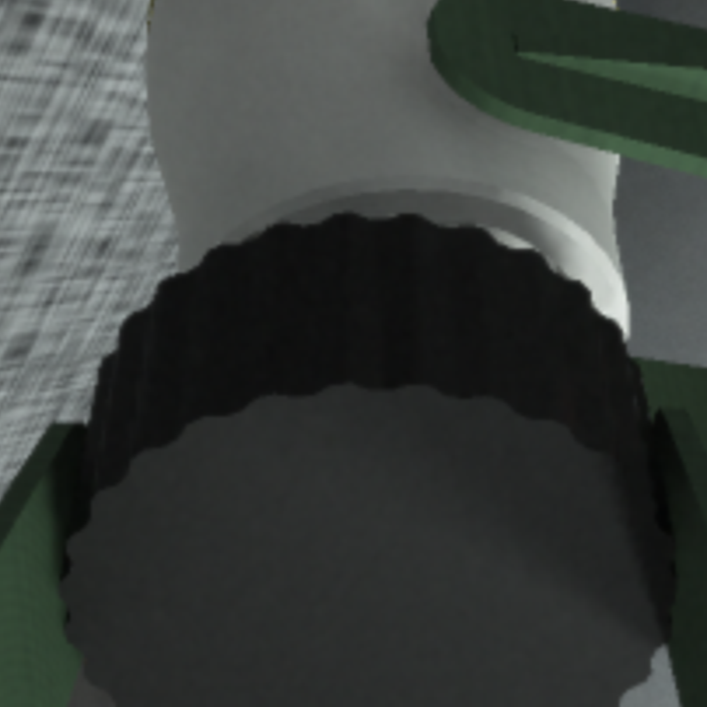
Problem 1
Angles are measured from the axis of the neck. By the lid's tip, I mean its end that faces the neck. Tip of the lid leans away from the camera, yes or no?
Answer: Yes
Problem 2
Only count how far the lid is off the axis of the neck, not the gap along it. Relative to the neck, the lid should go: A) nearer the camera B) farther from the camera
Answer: B
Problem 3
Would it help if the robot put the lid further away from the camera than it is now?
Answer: Yes
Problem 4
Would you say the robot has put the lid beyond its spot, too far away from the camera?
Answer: No
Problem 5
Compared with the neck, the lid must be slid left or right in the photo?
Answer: Right
